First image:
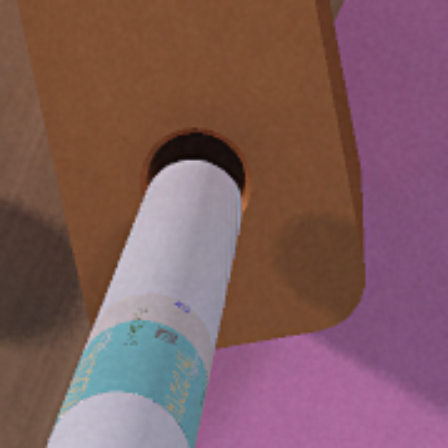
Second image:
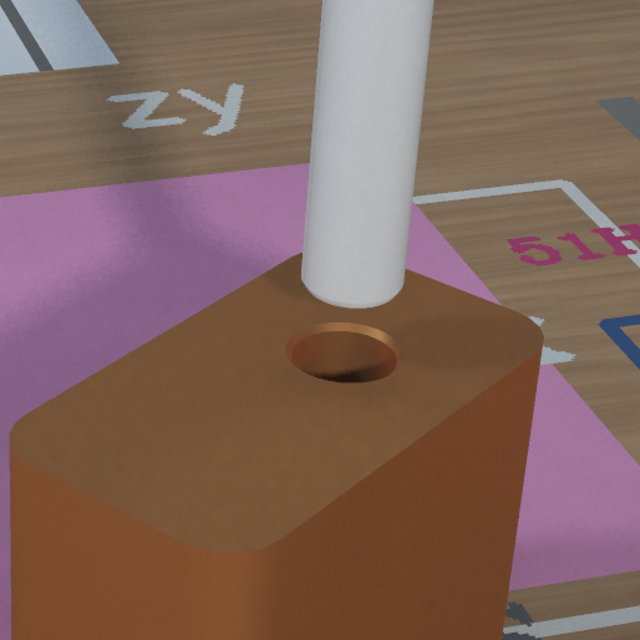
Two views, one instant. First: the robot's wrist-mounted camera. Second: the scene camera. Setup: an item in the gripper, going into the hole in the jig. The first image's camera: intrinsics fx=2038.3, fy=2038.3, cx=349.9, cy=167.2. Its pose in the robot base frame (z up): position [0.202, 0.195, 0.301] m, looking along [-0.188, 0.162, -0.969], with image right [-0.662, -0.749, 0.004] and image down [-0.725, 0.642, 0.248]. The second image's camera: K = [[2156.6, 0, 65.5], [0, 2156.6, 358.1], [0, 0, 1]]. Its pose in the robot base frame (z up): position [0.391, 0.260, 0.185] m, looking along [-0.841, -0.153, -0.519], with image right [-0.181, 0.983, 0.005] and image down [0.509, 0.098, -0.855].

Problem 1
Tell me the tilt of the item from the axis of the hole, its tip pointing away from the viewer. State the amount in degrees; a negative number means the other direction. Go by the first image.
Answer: 0
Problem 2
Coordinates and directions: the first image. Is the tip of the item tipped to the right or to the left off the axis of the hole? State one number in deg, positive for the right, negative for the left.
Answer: 0
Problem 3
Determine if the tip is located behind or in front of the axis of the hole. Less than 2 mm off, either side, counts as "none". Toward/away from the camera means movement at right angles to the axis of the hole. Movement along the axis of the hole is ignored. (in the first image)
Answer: none
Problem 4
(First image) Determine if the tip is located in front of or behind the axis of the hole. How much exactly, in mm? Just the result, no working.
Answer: 0.5 mm behind
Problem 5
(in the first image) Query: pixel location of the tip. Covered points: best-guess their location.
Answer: [194, 205]
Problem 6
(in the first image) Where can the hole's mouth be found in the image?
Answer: [195, 182]
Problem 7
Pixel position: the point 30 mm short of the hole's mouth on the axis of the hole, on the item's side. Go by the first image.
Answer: [177, 250]
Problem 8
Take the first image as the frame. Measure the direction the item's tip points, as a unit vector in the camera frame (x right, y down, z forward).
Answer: [0.01, -0.25, 0.97]
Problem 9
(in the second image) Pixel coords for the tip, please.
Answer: [351, 285]
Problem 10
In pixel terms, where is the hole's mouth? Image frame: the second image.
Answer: [344, 351]
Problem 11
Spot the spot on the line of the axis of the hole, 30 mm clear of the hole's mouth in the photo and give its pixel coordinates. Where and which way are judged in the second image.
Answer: [363, 125]
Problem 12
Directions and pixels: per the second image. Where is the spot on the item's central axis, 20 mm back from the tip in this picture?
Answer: [365, 132]
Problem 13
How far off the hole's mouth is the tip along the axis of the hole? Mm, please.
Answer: 8.9 mm
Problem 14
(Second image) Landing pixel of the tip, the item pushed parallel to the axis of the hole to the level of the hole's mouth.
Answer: [346, 349]
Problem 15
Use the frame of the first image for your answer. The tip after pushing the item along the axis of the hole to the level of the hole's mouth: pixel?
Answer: [198, 187]
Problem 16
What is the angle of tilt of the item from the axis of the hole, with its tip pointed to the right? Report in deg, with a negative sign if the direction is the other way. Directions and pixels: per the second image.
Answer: 0
